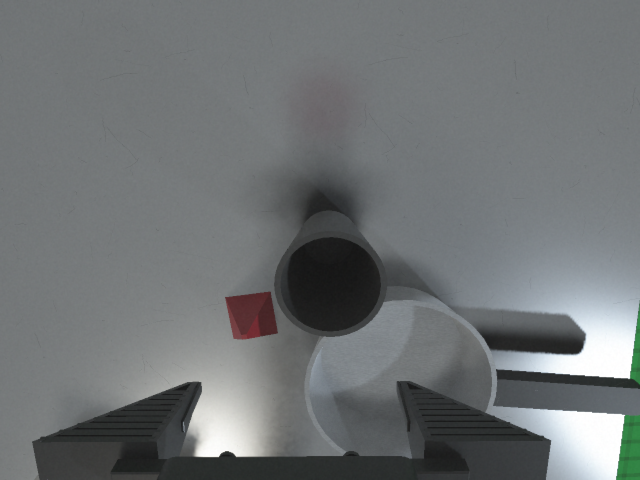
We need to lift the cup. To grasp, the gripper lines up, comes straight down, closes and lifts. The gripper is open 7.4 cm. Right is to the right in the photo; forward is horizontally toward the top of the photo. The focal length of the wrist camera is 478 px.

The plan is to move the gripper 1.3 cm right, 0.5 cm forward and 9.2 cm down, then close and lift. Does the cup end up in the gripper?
Yes

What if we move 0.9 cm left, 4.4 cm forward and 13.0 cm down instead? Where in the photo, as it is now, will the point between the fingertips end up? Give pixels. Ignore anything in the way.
(294, 205)

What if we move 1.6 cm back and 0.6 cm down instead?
(300, 412)

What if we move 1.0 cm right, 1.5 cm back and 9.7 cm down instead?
(324, 316)

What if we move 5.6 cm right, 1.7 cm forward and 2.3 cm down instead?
(435, 318)

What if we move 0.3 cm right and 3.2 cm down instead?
(309, 346)

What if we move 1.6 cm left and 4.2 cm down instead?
(270, 335)

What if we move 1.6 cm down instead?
(300, 364)

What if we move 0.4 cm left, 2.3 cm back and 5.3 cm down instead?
(296, 368)
